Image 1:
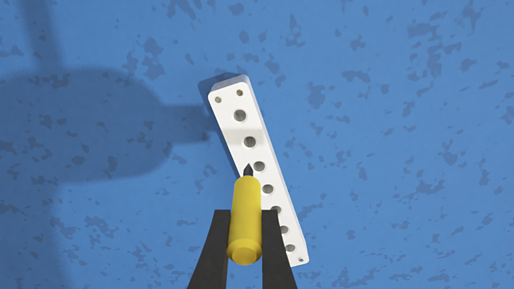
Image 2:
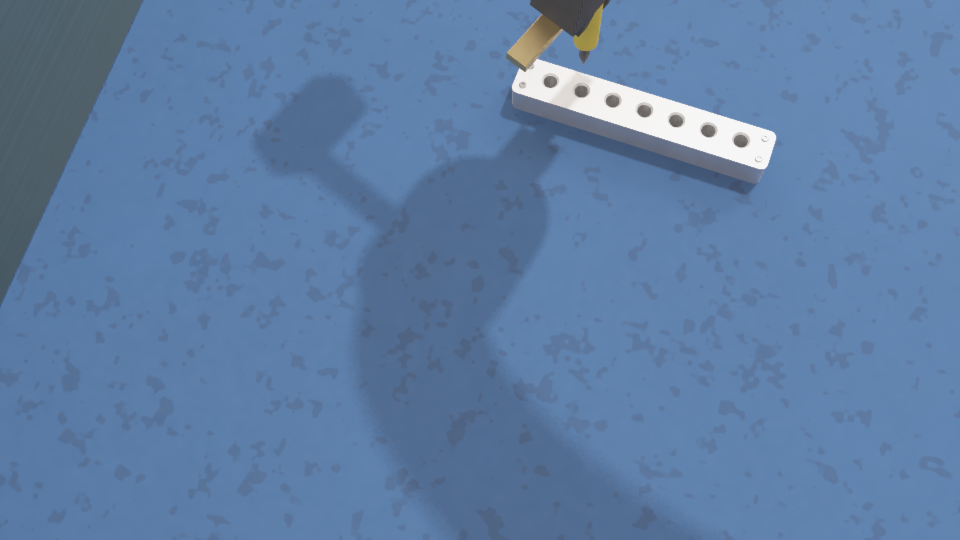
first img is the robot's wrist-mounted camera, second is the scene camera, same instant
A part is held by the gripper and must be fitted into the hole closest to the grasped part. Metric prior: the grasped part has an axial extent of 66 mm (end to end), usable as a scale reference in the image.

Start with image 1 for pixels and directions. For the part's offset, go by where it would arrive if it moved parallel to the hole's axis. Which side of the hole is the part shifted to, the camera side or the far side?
The camera side, 1.1 mm.
